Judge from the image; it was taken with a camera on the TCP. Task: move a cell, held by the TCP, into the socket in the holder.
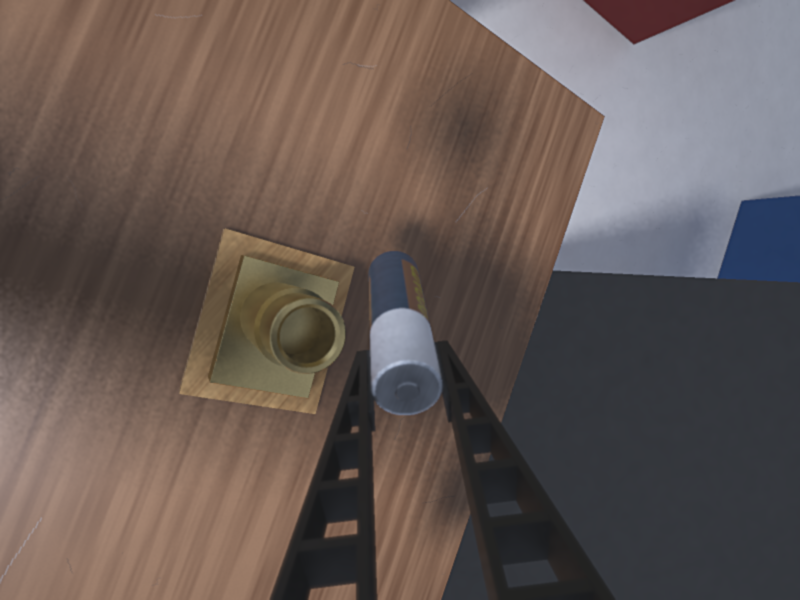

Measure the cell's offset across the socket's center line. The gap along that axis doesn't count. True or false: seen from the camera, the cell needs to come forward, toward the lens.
True
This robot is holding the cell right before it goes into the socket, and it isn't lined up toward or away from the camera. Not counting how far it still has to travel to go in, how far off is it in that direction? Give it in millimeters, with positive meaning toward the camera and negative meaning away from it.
-23 mm
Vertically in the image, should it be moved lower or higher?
Lower
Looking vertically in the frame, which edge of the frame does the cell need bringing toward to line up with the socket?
The bottom edge
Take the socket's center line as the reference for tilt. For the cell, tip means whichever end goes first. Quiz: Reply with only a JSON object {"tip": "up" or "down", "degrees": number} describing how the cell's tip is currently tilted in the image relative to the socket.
{"tip": "up", "degrees": 30}
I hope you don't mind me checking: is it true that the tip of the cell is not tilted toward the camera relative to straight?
Yes
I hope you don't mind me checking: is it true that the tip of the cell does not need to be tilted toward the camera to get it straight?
No
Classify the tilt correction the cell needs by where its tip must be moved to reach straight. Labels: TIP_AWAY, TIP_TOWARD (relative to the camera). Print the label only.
TIP_TOWARD
